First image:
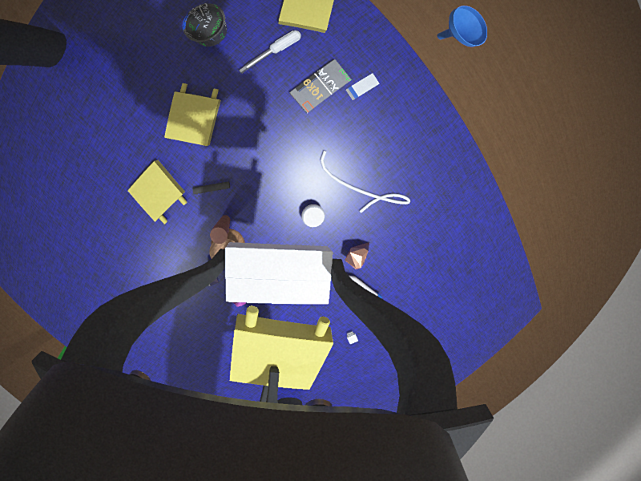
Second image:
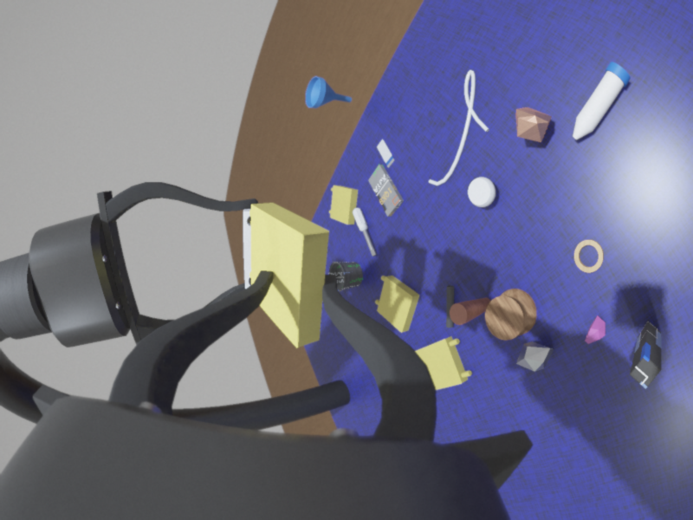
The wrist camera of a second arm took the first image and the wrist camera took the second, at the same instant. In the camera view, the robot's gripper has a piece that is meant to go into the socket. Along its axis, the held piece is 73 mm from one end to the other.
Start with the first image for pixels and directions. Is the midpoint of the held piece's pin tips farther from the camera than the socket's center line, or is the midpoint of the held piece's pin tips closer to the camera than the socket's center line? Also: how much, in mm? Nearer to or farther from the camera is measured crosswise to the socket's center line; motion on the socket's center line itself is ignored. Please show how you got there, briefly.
The first image: leading end at [289, 315], socket at [277, 298]
The second image: leading end at [253, 244], socket at [253, 251]
Let g be the gap along the axis, d the offset away from the first image's camera, and s the offset to the right in the first image
s ≈ 7.3 mm
In the first image it looks 9.5 mm out along the axis: 0.92 g - 0.39 d + 0.01 s = 9.5
In the second image it looks 1.0 mm across the axis (right is positive): 1.0 d + 0.07 s = 1.0
Solving: g = 10.5 mm, d = 0.5 mm
Final answer: 0.5 mm farther
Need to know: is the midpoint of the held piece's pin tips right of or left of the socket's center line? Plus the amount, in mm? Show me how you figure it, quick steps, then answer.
Leading end at [289, 315], socket at [277, 298]
Gap along the axis ≈ 10.4 mm
Pushed straight in, it lands at [290, 298]
Its miss has a component of 12.9 px right
Scale that way ≈ 1.75 px/mm
Offset = 12.9 / 1.75 = 7.4 mm
Final answer: 7.4 mm right
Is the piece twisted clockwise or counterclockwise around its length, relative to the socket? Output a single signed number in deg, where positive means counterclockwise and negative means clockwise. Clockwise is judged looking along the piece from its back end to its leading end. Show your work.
Across its leading end, its midline runs from [247, 308] to [330, 320]
Matched to the socket, that would run from [246, 308] to [329, 320]
So it's rolled about 1° counterclockwise
Final answer: 1
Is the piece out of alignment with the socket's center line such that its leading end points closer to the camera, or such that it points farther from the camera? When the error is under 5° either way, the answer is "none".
Closer
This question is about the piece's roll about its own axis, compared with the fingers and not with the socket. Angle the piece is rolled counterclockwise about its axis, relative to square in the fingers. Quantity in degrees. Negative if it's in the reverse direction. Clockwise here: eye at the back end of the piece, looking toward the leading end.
-2
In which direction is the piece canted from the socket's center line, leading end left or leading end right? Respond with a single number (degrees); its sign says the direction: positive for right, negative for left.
10
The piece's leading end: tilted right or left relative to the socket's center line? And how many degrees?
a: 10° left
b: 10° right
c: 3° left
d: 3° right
b
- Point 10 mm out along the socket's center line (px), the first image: [276, 314]
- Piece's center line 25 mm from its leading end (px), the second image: [268, 257]
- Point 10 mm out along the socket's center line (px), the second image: [253, 255]
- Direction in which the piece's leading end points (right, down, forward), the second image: [-0.62, -0.36, 0.70]
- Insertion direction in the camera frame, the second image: [-0.33, -0.25, 0.91]
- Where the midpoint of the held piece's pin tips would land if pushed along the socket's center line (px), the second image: [252, 241]
